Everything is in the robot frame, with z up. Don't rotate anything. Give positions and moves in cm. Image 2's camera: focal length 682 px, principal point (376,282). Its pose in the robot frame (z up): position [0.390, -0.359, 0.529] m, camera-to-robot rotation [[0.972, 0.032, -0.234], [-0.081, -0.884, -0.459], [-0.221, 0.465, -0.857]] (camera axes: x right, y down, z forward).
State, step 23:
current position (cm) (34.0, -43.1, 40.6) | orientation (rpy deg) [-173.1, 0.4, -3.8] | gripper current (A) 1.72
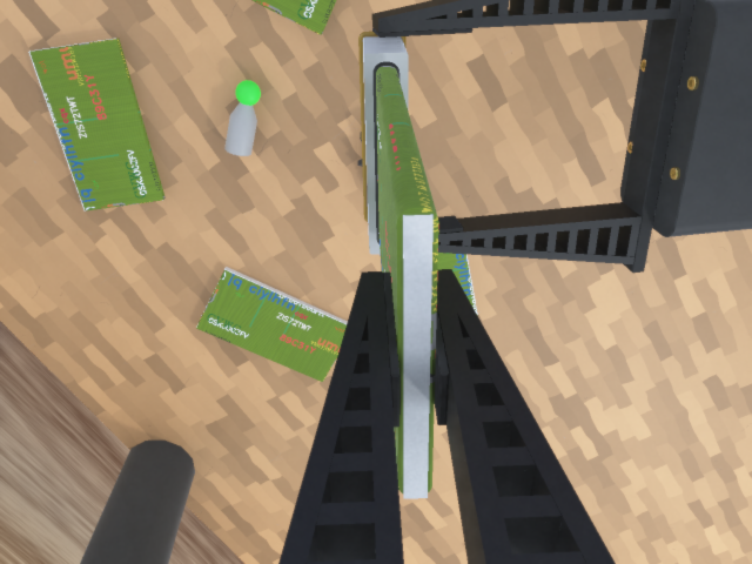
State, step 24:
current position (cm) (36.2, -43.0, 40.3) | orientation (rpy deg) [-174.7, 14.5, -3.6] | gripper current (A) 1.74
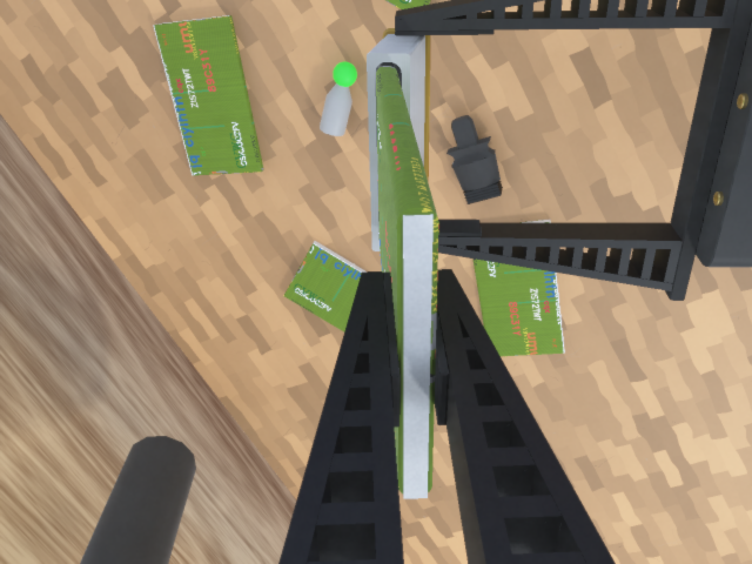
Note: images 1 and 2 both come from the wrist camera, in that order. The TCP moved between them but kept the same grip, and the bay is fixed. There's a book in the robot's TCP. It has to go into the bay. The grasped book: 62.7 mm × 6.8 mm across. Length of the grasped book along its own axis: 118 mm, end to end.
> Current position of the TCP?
(36.2, -43.0, 40.3)

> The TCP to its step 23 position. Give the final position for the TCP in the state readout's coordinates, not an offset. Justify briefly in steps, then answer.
Now at (36.2, -43.0, 40.3)
Move by (-2.2, -0.1, 0.3)
x: 36.2 - 2.2 = 34.0
y: -43.0 - 0.1 = -43.1
z: 40.3 + 0.3 = 40.6
Final answer: (34.0, -43.1, 40.6)
